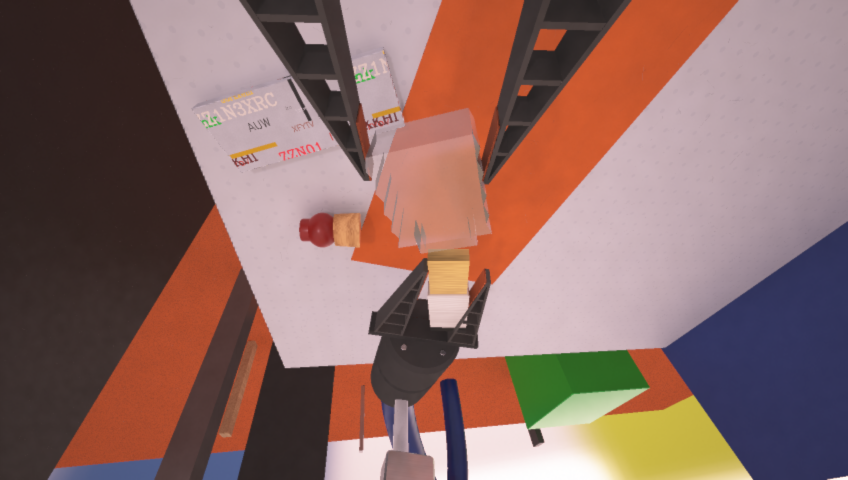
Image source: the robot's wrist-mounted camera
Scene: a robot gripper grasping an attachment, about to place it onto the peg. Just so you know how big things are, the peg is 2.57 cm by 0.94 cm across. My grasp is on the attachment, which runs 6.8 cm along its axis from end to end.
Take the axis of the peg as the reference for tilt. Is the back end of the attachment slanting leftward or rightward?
It slants leftward.

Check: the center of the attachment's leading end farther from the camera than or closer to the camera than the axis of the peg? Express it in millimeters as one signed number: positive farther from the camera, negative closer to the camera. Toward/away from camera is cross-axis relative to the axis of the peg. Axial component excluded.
+3

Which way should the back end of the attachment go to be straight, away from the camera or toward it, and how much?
Toward the camera, 5.3 degrees.

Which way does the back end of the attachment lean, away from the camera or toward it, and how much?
Away from the camera, 5.3 degrees.

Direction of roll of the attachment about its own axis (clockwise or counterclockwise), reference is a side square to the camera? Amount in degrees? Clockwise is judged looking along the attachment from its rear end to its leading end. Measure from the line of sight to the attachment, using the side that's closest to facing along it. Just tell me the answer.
9.1° clockwise
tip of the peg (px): [448, 255]
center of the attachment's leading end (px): [448, 239]
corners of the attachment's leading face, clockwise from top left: [421, 234], [475, 225], [478, 245], [420, 254]
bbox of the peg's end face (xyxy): [427, 249, 469, 261]
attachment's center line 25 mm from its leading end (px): [439, 206]
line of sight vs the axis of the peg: 38.4°
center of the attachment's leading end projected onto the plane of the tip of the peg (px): [448, 251]
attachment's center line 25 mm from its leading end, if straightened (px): [448, 208]
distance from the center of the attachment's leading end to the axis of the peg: 3 mm
